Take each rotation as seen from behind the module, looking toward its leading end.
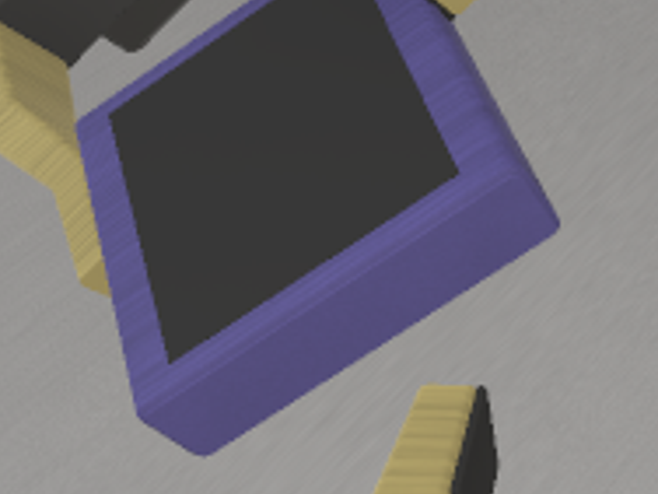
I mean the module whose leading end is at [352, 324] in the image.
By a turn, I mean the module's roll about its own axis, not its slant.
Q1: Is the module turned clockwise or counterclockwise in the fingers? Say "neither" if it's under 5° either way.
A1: Counterclockwise
